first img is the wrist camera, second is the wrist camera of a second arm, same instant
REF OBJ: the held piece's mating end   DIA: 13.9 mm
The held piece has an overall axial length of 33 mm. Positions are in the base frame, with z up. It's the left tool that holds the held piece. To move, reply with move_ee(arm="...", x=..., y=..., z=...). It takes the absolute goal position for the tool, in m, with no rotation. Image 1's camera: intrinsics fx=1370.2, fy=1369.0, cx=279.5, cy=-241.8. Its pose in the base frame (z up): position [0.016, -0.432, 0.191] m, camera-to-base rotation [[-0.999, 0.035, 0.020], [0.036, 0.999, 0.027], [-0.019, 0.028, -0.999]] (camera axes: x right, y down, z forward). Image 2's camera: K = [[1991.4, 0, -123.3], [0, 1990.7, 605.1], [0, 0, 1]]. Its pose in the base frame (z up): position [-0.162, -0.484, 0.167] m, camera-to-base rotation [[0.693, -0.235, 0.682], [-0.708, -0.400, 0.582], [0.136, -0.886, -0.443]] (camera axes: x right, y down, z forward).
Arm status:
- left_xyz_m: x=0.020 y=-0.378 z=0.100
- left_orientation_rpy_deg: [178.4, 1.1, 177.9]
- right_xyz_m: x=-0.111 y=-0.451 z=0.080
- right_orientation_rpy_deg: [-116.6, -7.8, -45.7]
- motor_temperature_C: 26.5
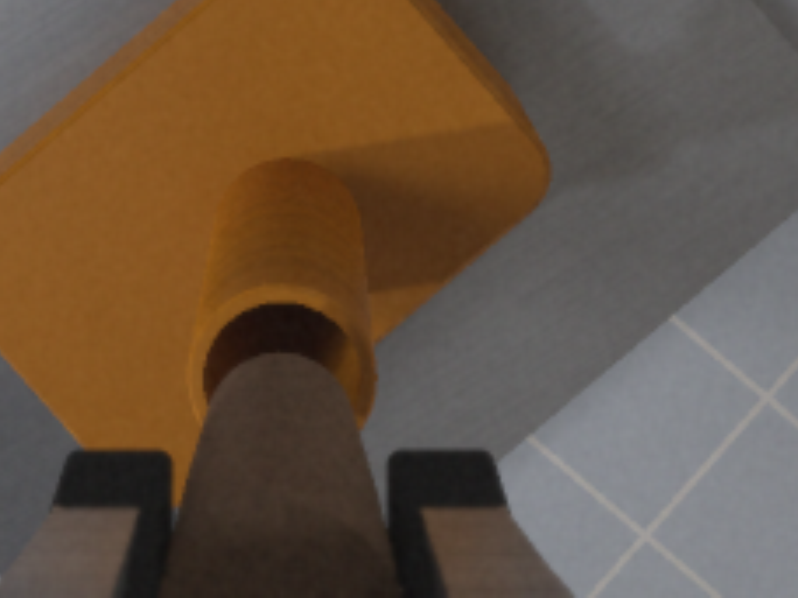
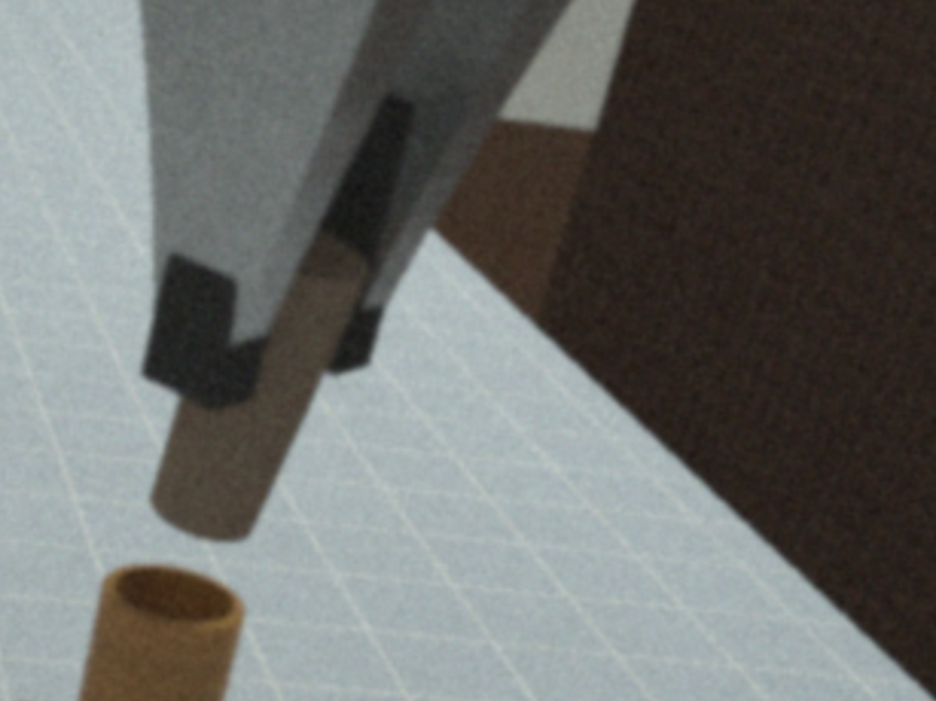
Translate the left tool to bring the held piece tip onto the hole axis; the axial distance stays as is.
move_ee(arm="left", x=0.020, y=-0.377, z=0.100)
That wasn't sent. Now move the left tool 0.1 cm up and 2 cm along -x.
move_ee(arm="left", x=0.000, y=-0.378, z=0.101)
